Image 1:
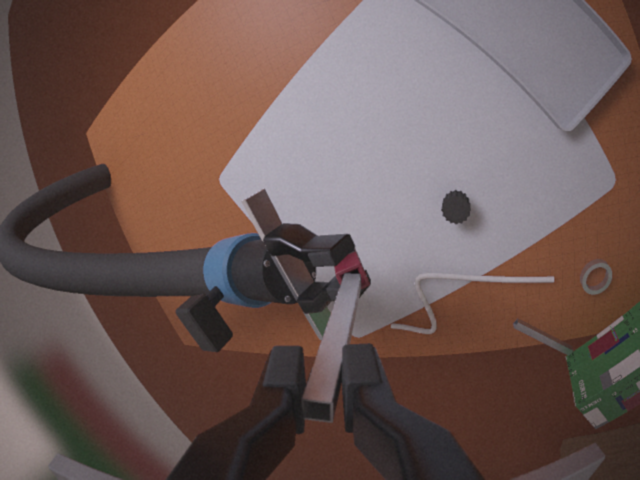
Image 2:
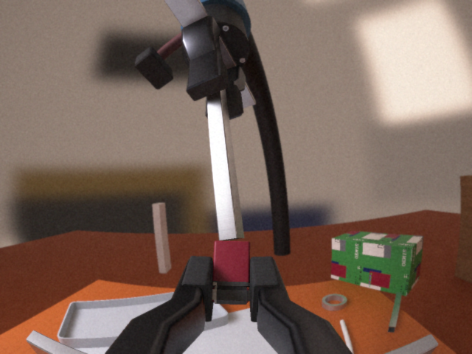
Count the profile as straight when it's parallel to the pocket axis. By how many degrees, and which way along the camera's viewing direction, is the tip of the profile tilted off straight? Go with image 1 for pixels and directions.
6° away from the camera
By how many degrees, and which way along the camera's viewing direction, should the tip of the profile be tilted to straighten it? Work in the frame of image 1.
6° toward the camera
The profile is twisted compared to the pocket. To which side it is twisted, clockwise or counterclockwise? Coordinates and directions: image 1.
Clockwise
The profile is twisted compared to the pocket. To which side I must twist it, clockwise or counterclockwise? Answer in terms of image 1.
Counterclockwise
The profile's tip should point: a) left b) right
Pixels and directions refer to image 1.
a
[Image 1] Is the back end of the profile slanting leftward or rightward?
It slants leftward.
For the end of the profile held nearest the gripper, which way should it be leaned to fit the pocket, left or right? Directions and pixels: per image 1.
right
